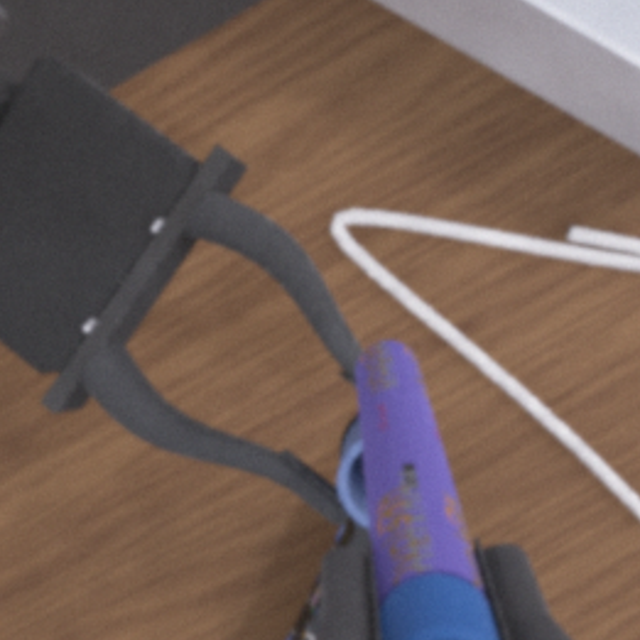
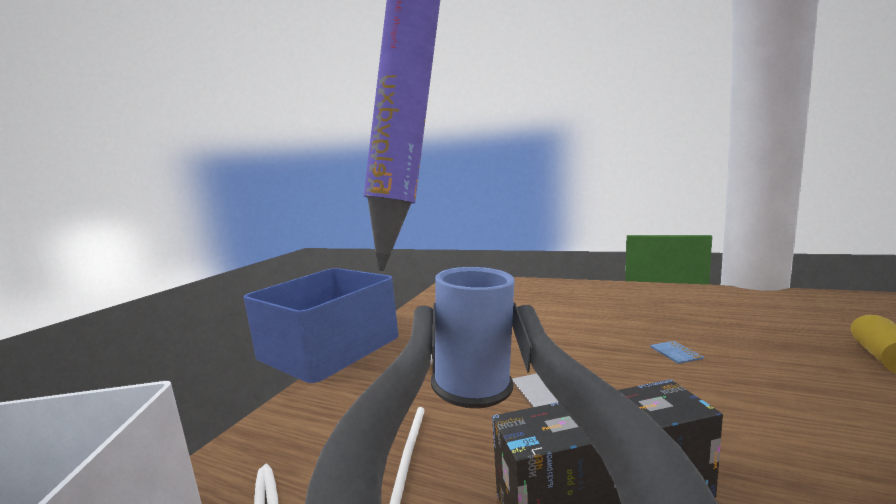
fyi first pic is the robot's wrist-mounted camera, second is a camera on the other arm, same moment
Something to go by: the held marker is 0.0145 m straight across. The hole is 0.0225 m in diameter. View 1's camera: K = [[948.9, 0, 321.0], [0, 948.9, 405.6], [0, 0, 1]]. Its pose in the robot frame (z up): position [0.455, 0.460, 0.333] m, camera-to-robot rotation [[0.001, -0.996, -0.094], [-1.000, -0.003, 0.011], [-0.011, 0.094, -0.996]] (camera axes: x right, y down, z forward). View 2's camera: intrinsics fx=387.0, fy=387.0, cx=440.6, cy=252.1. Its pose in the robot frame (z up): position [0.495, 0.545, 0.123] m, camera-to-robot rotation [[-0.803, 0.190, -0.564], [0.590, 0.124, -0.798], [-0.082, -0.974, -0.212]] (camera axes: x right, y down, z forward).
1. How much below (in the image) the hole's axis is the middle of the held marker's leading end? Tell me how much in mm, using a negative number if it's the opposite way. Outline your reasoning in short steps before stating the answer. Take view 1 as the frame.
Leading end at (382, 345), hole at (388, 483)
Gap along the axis ≈ 8.4 mm
Pushed straight in, it lands at (382, 342)
Its miss has a component of 140.7 px up in the image
Scale that way ≈ 3.77 px/mm
Offset = 140.7 / 3.77 = 37.3 mm
Answer: -37.3
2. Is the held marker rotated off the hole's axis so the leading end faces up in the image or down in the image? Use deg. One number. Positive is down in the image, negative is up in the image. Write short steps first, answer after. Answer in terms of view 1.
Leading end at (382, 345)
50 mm back along its center line: (396, 417)
If it were straight, that would be at (380, 370)
The difference has a component of 48.2 px down in the image
At about 4.96 px/mm, that's 48.2 / 4.96 = 9.7 mm
Its tail end leans asin(9.7 / 50) = 11° that way, so its leading end points up in the image
Answer: -11
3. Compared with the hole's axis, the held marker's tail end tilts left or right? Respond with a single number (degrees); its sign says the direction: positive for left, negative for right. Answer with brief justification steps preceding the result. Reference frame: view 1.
Leading end at (382, 345)
50 mm back along its center line: (396, 417)
If it were straight, that would be at (380, 370)
The difference has a component of 15.7 px right
At about 5.03 px/mm, that's 15.7 / 5.03 = 3.1 mm
Its tail end leans asin(3.1 / 50) = 4° that way, so its leading end points left
Answer: -4
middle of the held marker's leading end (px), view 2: (381, 270)
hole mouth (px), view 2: (474, 276)
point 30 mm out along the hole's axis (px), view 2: (477, 189)
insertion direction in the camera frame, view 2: [-0.01, 0.98, 0.22]
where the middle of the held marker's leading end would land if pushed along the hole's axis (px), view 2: (381, 298)
